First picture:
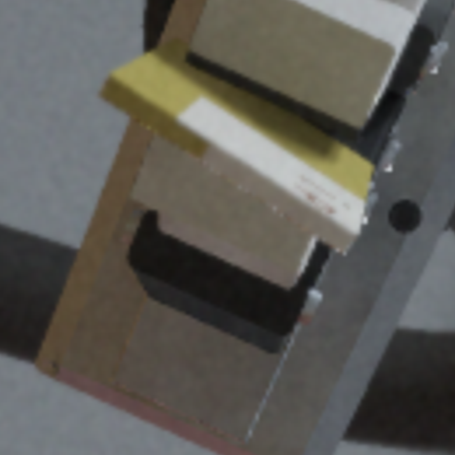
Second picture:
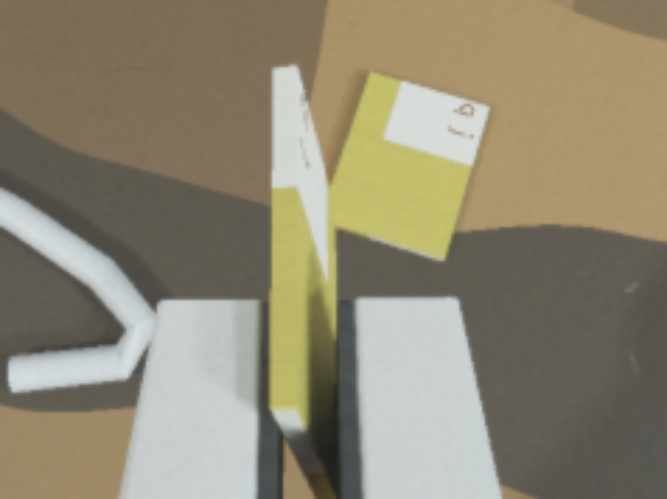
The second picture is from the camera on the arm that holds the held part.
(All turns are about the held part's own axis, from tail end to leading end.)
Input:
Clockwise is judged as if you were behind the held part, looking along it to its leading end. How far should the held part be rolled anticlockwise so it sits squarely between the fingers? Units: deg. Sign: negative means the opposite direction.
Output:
-9

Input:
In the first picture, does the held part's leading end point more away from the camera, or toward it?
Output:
toward

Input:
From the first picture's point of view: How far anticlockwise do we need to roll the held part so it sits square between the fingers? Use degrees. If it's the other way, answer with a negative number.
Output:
9

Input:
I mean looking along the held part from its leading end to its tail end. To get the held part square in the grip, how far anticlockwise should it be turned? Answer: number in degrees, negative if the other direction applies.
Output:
9
